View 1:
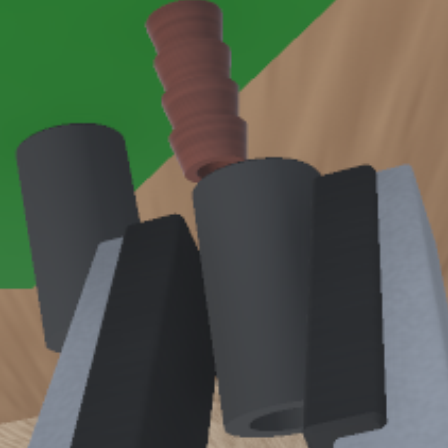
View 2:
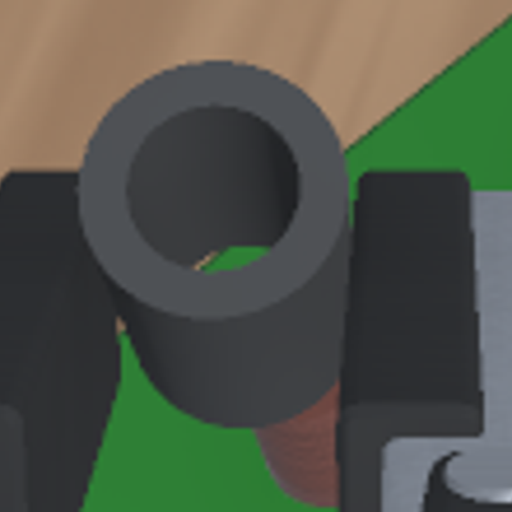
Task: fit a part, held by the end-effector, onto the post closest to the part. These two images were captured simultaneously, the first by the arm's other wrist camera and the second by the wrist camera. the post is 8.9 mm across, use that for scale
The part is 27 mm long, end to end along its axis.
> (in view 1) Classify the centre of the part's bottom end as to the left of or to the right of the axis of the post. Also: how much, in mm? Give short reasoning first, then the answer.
Leading end at [256, 185], post at [216, 170]
Gap along the axis ≈ 2.1 mm
Pushed straight on, it lands at [253, 168]
Its miss has a component of 36.5 px right
Scale that way ≈ 9.08 px/mm
Offset = 36.5 / 9.08 = 4.0 mm
Answer: 4.0 mm right
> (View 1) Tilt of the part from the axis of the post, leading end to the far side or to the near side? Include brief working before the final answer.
If it were straight, the part would be seen about 68° from end-on
It's seen about 66° from end-on
Its back end leans 68 - 66 = 2° to the near side, so its leading end points to the far side
Answer: far side
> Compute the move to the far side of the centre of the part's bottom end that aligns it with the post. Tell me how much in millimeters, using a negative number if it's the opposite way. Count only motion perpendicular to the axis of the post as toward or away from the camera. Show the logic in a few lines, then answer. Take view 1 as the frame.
View 1: leading end at [256, 185], post at [216, 170]
View 2: leading end at [245, 316], post at [302, 366]
Let g be the gap along the axis, d the offset away from view 1's camera, and s the offset to the right in view 1
s ≈ 4.0 mm
In view 1 it looks 2.6 mm out along the axis: 0.92 g + 0.4 d - 0.01 s = 2.6
In view 2 it looks 4.1 mm out along the axis: 0.3 g + 0.81 d + 0.5 s = 4.1
Solving: g = 2.1 mm, d = 1.8 mm
Answer: -1.8
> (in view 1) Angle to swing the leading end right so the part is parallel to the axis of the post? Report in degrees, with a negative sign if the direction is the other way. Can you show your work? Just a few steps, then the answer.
Leading end at [256, 185]
20 mm back along its center line: [283, 357]
If it were straight, that would be at [294, 357]
The difference has a component of 10.9 px left
At about 9.49 px/mm, that's 10.9 / 9.49 = 1.1 mm
Its back end leans asin(1.1 / 20) = 3° that way, so its leading end points right
Answer: -3
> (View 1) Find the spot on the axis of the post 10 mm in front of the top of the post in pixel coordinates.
[233, 254]
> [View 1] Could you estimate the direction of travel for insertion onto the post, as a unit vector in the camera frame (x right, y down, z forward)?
[-0.22, -0.93, 0.29]
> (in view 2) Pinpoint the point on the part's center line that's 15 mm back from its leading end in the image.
[228, 249]
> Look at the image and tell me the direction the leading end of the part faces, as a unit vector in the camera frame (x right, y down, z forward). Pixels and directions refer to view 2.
[0.00, 0.33, 0.94]
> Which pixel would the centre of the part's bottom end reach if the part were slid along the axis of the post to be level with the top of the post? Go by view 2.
[248, 326]
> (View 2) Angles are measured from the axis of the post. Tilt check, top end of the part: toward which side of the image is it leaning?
Right
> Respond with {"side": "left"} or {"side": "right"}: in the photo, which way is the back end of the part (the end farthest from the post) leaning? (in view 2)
{"side": "right"}
